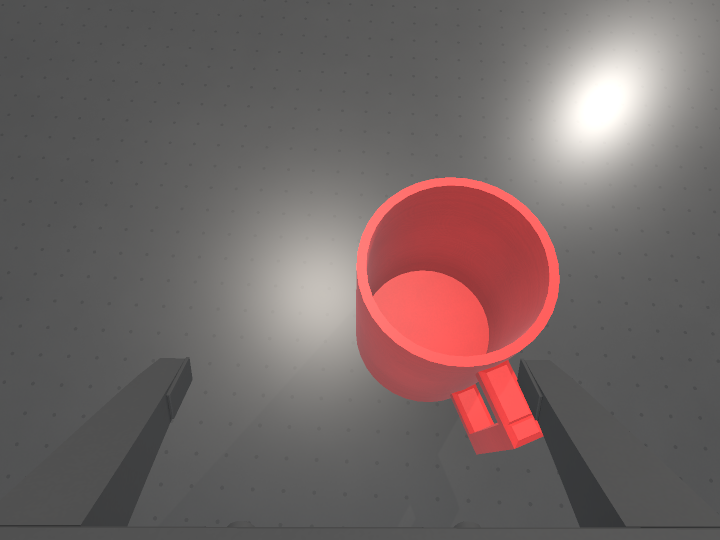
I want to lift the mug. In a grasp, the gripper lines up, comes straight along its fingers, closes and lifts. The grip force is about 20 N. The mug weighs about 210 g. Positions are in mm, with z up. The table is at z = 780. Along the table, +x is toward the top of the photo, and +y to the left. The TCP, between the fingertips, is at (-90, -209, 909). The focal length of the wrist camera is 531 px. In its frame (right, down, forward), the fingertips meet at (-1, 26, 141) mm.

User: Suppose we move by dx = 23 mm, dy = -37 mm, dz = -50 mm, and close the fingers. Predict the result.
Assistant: It's held firmly, and lifts cleanly.
